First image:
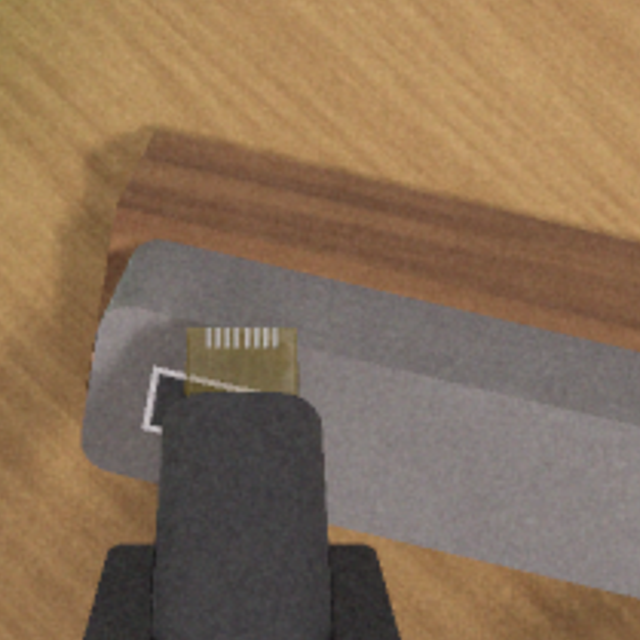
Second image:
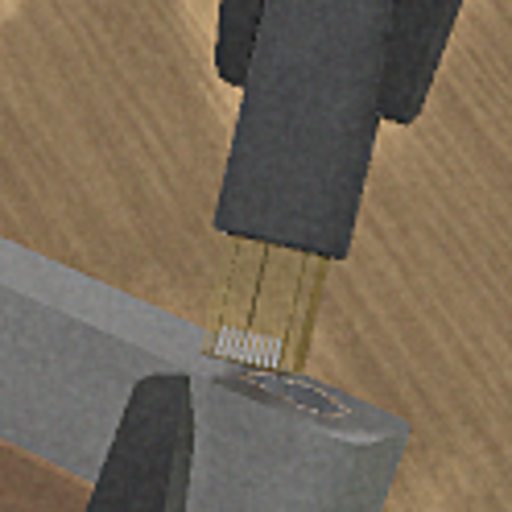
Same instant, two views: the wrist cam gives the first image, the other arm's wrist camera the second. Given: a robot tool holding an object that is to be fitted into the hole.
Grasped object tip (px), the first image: [241, 350]
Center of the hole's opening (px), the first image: [205, 411]
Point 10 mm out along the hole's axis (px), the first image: [190, 455]
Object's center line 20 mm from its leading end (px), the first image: [241, 471]
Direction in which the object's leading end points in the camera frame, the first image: [0.00, -0.68, 0.74]
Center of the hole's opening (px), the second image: [296, 394]
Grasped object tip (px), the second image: [251, 365]
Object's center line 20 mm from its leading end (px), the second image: [289, 205]
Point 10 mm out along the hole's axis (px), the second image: [322, 321]
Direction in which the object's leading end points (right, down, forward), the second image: [-0.23, 0.97, 0.02]
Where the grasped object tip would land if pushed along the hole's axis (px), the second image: [241, 394]
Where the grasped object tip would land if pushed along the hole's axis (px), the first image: [246, 335]

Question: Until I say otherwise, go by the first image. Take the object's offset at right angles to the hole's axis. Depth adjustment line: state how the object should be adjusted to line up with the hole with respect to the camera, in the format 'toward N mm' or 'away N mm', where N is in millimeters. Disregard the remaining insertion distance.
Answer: away 10.8 mm

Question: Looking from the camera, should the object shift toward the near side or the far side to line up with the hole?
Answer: Far side

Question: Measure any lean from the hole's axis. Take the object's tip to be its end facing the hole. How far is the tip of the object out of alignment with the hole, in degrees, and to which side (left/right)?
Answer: 10 degrees, left

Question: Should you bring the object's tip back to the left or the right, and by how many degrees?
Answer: The right, 10°

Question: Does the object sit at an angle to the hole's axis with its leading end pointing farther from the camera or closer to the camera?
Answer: Closer

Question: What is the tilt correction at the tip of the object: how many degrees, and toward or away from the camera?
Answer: 7° away from the camera

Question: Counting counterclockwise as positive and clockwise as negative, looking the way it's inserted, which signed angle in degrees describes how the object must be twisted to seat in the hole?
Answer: -10°

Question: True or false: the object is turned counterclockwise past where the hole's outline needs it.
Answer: True
